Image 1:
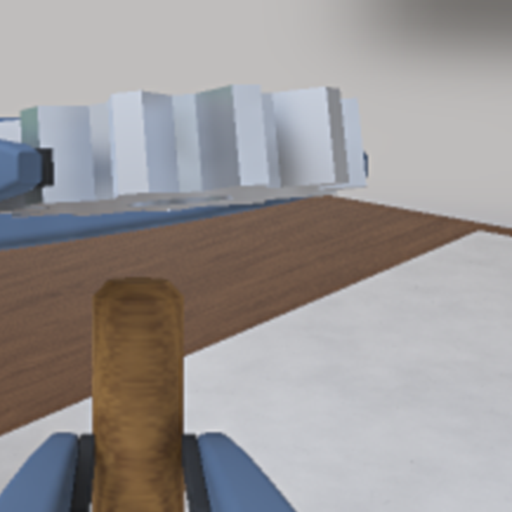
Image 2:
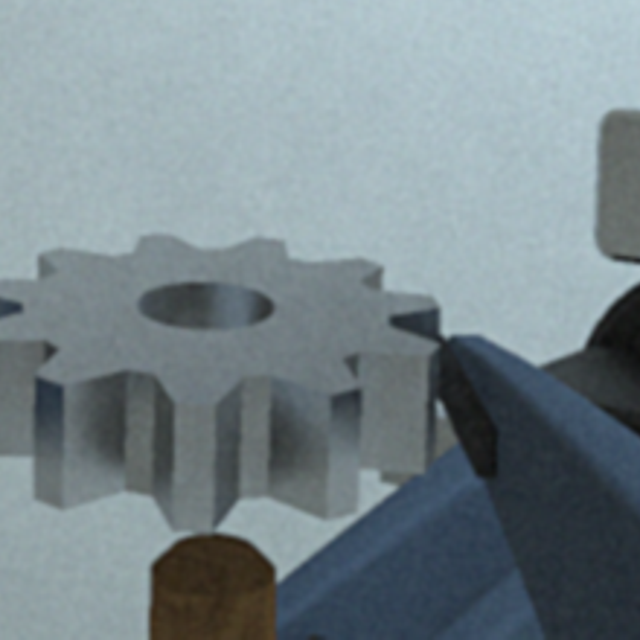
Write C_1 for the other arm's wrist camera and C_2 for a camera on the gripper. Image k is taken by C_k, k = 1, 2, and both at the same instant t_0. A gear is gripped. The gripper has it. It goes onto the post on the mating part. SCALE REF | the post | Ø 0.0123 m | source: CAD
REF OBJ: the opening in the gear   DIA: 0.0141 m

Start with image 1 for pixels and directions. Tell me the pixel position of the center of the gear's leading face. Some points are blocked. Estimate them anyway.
[179, 201]
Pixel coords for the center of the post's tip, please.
[138, 280]
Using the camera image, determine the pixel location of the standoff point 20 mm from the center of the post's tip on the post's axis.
[138, 132]
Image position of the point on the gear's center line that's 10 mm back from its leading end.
[173, 126]
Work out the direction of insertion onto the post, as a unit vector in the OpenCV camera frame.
[0.00, 1.00, -0.06]
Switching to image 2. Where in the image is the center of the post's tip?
[213, 549]
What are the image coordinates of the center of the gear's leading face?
[203, 413]
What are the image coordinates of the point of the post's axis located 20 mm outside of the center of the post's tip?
[217, 341]
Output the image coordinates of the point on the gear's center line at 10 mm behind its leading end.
[205, 318]
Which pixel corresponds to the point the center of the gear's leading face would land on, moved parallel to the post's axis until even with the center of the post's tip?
[201, 520]
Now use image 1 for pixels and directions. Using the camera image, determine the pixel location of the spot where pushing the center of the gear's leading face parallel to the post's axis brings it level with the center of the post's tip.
[179, 284]
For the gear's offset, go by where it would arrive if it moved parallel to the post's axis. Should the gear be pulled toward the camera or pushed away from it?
pushed
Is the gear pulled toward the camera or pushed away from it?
pulled
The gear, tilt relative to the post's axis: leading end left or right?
Right
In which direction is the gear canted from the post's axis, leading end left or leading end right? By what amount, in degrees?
Right, 4 deg
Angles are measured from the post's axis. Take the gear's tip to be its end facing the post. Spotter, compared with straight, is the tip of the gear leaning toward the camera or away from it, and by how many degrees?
Toward the camera, 5°
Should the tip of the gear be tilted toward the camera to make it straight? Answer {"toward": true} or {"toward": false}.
{"toward": false}
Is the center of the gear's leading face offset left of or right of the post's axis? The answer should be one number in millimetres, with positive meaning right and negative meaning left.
5.5
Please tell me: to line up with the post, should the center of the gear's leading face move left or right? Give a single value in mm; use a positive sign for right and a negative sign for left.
-5.5
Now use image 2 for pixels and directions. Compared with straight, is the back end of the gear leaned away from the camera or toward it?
Toward the camera
